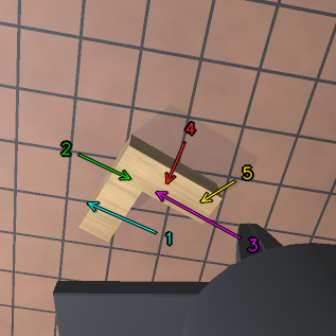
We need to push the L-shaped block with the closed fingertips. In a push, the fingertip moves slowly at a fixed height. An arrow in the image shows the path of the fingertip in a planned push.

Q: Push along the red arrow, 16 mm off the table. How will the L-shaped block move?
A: It slides, and turns clockwise by about 10° (seen from above).
